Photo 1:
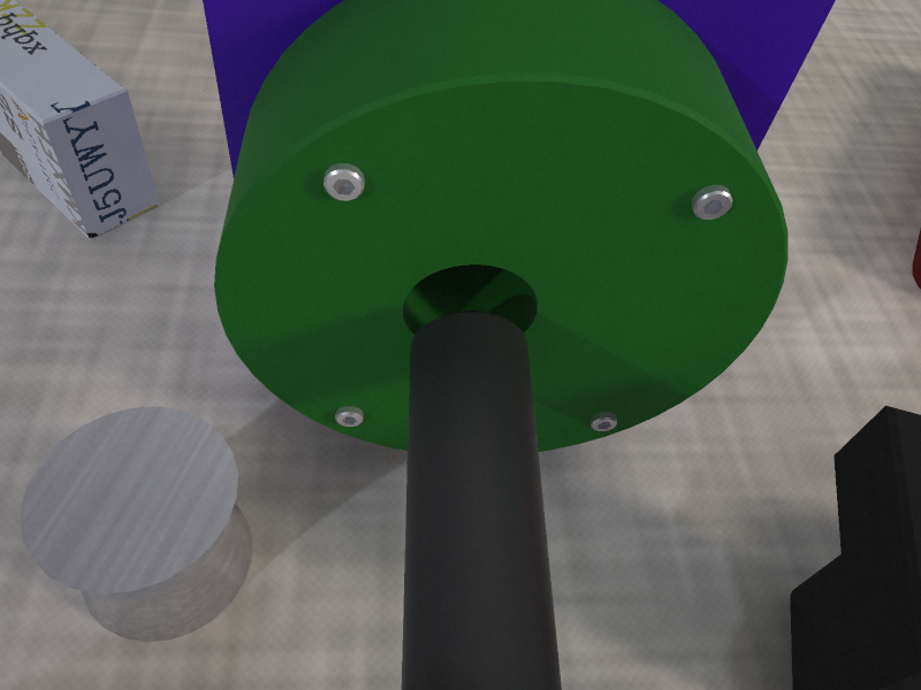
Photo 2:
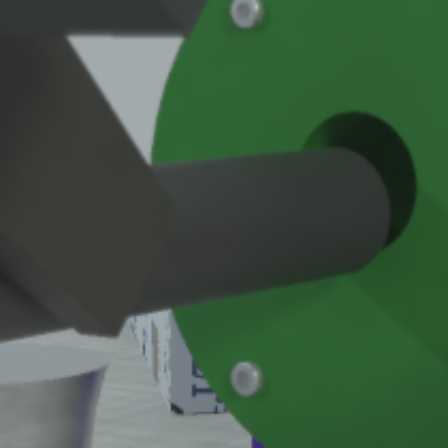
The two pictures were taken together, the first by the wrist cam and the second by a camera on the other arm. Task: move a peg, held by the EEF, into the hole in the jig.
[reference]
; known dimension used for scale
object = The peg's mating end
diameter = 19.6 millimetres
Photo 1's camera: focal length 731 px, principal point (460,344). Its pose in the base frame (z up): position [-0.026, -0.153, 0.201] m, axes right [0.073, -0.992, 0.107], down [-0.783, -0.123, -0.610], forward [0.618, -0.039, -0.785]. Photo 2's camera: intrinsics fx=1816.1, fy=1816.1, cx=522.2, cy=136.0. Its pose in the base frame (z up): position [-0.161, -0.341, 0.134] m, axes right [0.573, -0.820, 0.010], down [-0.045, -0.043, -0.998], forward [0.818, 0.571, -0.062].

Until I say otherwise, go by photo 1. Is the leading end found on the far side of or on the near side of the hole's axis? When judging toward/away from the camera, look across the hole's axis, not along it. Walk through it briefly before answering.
Photo 1: leading end at (468,340), hole at (470,311)
Photo 2: leading end at (344,210), hole at (355,183)
Let g be the gap along the axis, d the offset away from photo 1's camera, and s the offset to the right in photo 1
s ≈ -0.6 mm
In photo 1 it looks 4.8 mm out along the axis: 0.77 g + 0.64 d = 4.8
In photo 2 it looks 3.8 mm across the axis (down is positive): 1.0 d = 3.8
Solving: g = 3.1 mm, d = 3.8 mm
Final answer: far side

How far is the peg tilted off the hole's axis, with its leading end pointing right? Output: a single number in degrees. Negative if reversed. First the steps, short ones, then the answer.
Leading end at (468,340)
50 mm back along its center line: (479,651)
If it were straight, that would be at (488,651)
The difference has a component of 8.5 px left
At about 7.91 px/mm, that's 8.5 / 7.91 = 1.1 mm
Its tail end leans asin(1.1 / 50) = 1° that way, so its leading end points right
Final answer: 1

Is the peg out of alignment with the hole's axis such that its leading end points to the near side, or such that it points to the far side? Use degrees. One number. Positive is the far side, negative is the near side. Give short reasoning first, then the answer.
Leading end at (468,340)
50 mm back along its center line: (479,651)
If it were straight, that would be at (488,651)
The difference has a component of 0.4 px to the near side
At about 2.17 px/mm, that's 0.4 / 2.17 = 0.2 mm
Its tail end leans asin(0.2 / 50) = 0° that way
Final answer: 0

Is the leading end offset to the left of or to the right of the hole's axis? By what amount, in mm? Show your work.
Leading end at (468,340), hole at (470,311)
Gap along the axis ≈ 3.1 mm
Pushed straight in, it lands at (467,326)
Its miss has a component of 3.5 px left
Scale that way ≈ 5.93 px/mm
Offset = 3.5 / 5.93 = 0.6 mm
Final answer: left, 0.6 mm
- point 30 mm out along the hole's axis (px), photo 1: (481,473)
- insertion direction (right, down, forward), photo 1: [-0.04, -0.79, 0.61]
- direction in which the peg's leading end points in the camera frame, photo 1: [-0.02, -0.79, 0.61]
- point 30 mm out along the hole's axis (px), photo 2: (236,198)
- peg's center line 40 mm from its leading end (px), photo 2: (172,234)
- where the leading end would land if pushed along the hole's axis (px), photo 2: (355,208)
